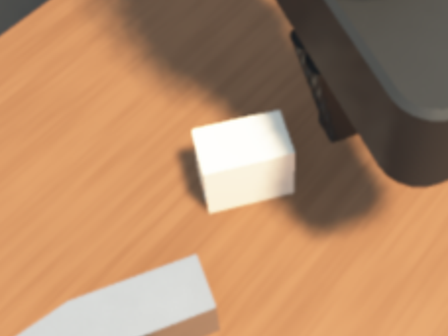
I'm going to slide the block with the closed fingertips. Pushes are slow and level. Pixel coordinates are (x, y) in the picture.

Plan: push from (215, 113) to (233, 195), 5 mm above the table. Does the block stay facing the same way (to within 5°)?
No.
